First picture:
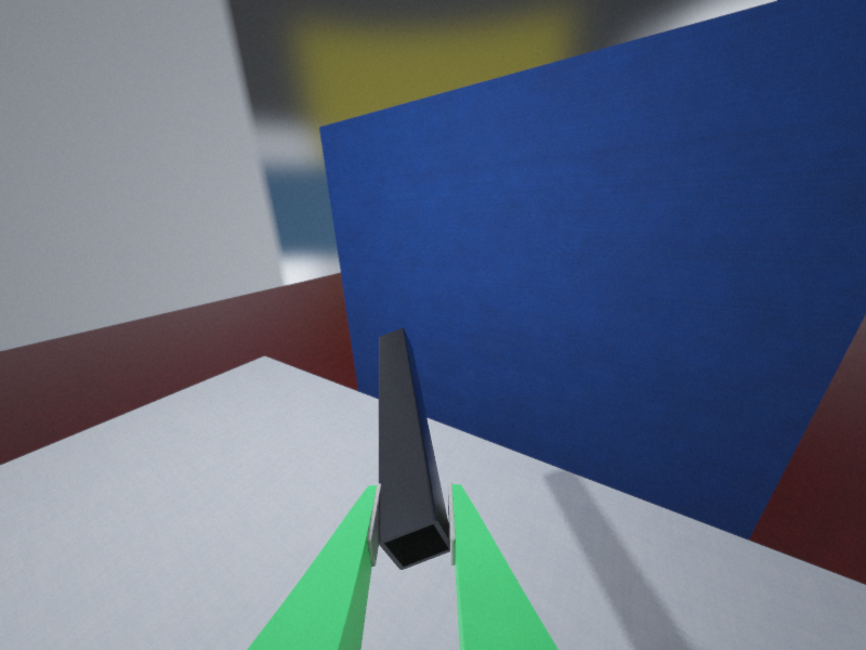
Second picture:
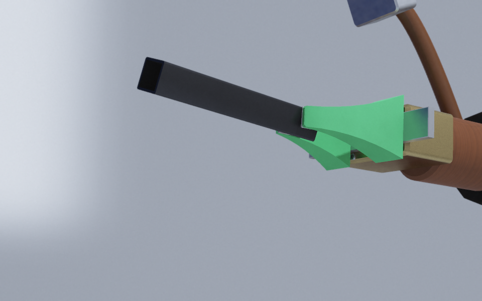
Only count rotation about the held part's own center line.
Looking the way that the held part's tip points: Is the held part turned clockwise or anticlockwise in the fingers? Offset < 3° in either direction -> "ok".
anticlockwise
